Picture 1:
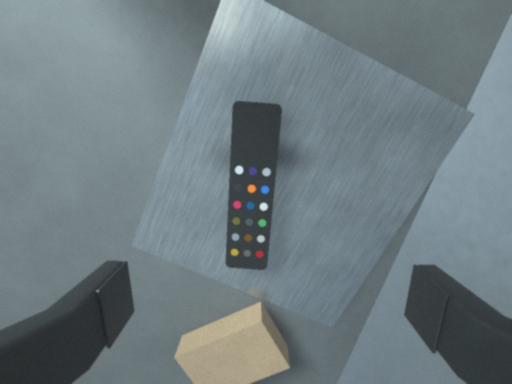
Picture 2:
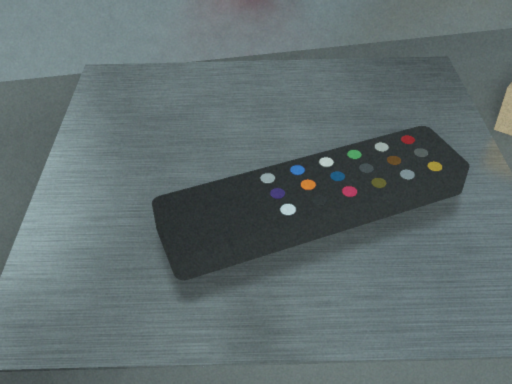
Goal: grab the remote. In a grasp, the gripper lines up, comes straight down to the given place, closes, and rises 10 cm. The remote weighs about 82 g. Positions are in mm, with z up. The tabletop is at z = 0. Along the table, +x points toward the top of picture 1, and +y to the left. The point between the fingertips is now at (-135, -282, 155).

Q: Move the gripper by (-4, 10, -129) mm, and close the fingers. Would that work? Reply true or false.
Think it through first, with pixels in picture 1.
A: Open fingertips: (192, 198) and (311, 199)
Their height above the table: 26 mm
Way in: clear.
Between the pads: nothing. They close 9 mm short of it.
Answer: false

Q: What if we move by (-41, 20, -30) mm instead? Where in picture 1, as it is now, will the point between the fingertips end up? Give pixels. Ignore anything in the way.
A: (228, 318)

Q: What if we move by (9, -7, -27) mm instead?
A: (282, 234)
